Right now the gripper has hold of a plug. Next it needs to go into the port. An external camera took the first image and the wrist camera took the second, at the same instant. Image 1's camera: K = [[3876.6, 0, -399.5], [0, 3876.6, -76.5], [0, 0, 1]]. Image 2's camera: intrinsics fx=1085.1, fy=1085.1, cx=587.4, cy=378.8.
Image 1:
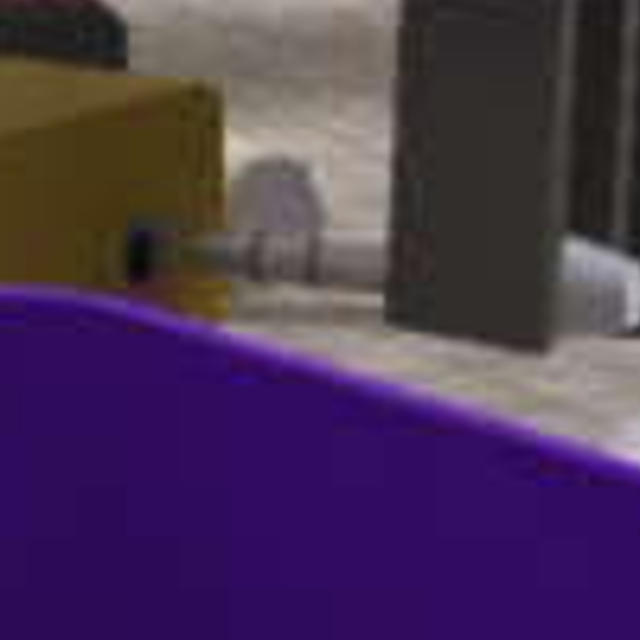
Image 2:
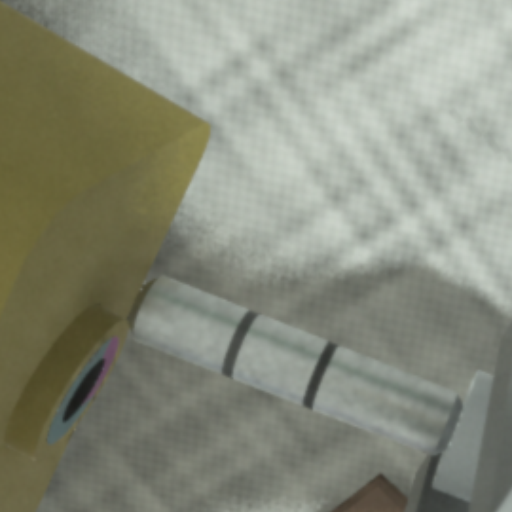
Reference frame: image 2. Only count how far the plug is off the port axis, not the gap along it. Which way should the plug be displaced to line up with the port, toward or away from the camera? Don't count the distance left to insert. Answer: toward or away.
away

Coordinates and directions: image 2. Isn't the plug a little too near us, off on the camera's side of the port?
Yes

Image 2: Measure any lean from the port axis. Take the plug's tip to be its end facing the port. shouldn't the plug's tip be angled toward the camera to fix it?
yes

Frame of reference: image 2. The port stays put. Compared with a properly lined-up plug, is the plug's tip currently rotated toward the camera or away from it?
The tip is rotated 5° away from the camera.

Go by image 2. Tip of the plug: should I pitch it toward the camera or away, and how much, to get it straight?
Toward, 5°

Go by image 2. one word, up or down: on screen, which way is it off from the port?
up

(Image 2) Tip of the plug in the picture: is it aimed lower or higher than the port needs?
lower

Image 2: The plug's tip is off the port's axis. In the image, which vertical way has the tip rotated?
Down
